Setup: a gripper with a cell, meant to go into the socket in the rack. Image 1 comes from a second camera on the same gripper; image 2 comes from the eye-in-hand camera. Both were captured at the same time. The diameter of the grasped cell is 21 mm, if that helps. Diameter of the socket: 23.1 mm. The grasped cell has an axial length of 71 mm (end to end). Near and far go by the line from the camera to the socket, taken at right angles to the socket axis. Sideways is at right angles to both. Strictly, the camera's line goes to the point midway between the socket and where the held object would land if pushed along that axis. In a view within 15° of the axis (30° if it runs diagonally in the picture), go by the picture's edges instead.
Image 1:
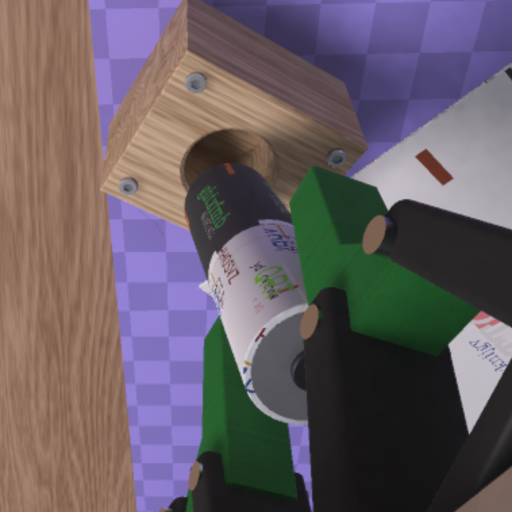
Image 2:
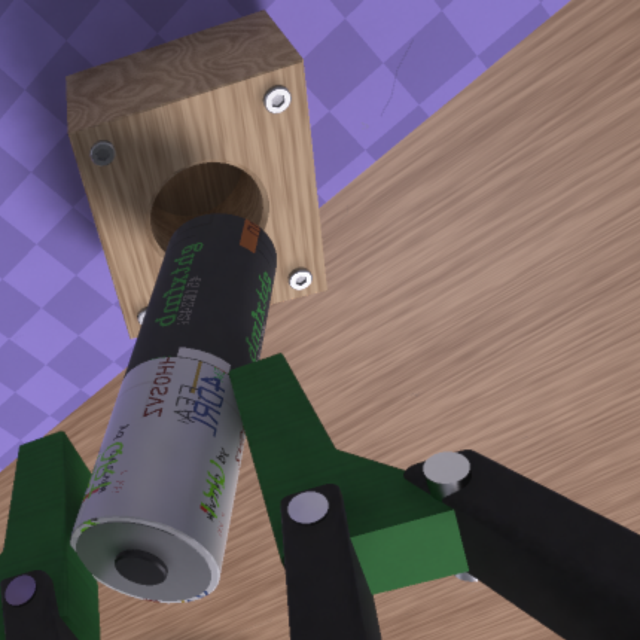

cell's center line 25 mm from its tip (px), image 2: (198, 345)
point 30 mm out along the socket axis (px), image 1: (236, 248)
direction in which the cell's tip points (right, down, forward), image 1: [-0.08, -0.39, 0.92]
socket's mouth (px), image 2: (206, 217)
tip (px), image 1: (228, 205)
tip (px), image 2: (220, 258)
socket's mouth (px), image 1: (229, 171)
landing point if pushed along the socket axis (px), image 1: (225, 169)
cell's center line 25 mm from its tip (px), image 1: (250, 246)
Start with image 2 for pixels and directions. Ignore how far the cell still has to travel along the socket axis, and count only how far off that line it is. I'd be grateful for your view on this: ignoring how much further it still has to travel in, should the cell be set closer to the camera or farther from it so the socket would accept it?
closer
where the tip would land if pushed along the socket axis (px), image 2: (209, 222)
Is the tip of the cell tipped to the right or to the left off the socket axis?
right
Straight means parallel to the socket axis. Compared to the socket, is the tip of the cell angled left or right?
Right.
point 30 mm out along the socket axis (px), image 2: (232, 296)
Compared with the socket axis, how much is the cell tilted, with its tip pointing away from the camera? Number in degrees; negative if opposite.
-1
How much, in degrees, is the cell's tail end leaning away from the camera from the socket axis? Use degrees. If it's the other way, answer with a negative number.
1
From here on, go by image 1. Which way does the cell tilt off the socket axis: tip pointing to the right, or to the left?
left
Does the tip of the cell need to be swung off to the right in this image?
Yes.
